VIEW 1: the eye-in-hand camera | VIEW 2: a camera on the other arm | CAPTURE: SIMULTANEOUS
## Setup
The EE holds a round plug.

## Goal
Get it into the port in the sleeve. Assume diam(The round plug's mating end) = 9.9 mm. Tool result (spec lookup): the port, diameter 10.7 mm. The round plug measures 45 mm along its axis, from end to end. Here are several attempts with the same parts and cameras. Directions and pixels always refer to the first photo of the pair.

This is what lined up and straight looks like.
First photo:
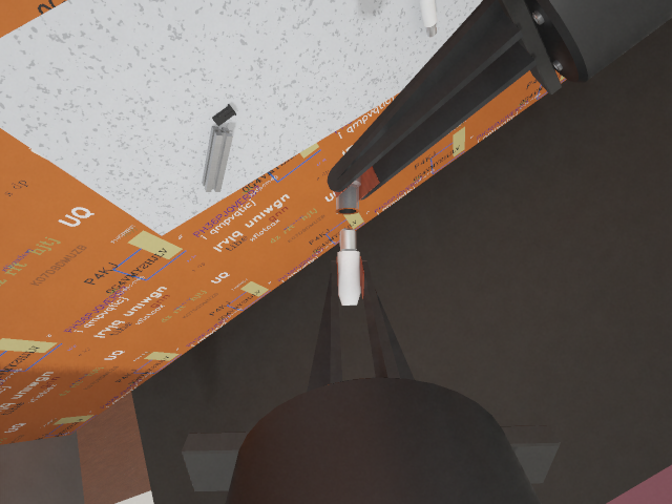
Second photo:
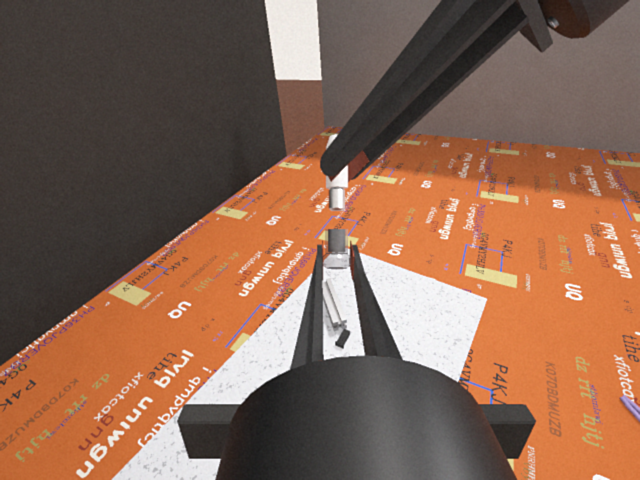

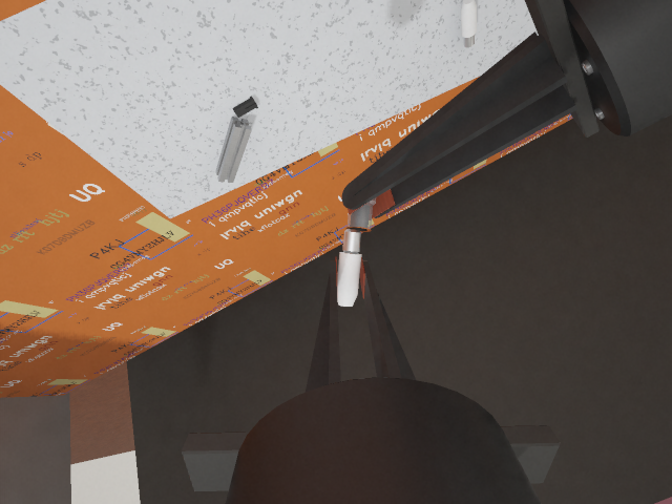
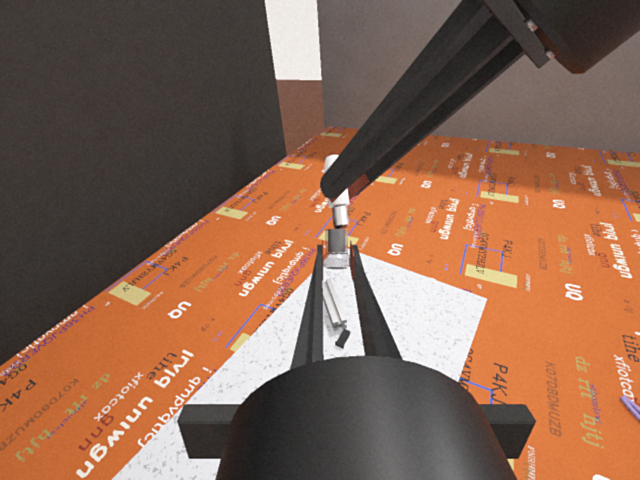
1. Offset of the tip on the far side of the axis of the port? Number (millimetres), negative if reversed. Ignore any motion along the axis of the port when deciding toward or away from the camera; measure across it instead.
-1.5
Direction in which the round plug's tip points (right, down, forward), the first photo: [0.10, -0.99, -0.05]

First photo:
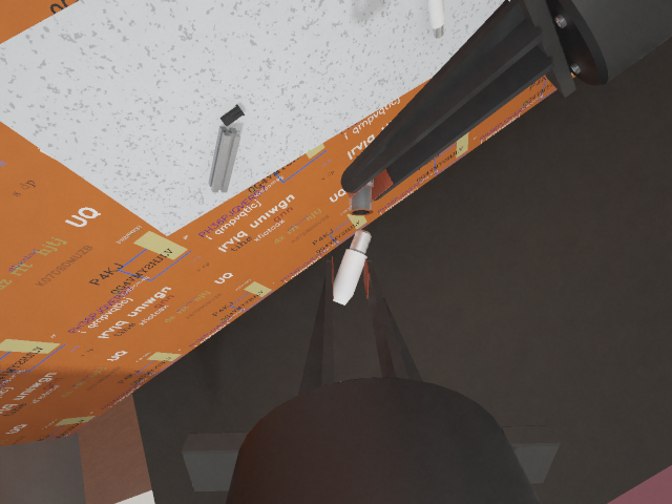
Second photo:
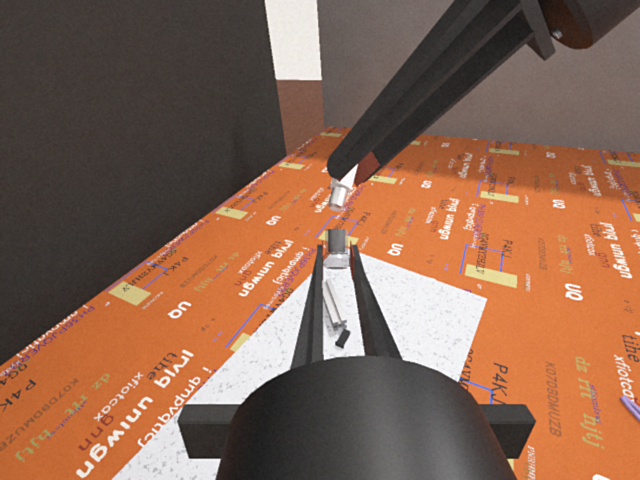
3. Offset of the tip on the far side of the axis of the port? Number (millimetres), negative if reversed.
-0.1
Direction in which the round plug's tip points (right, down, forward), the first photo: [0.36, -0.92, 0.14]

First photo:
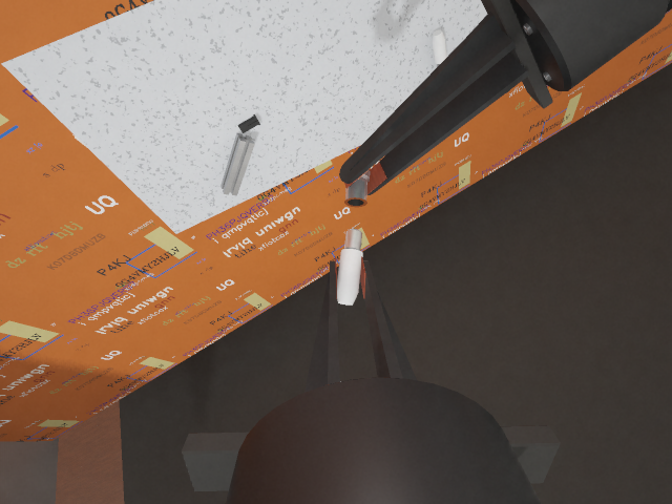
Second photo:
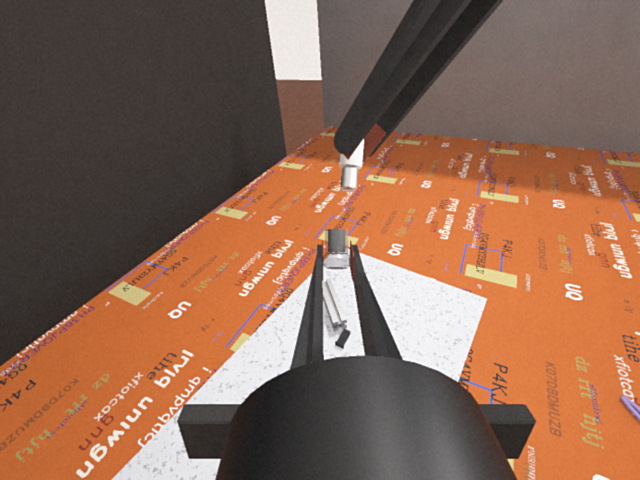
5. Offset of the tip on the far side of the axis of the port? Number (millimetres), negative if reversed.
-8.9
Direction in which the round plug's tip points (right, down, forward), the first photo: [0.13, -0.94, 0.31]
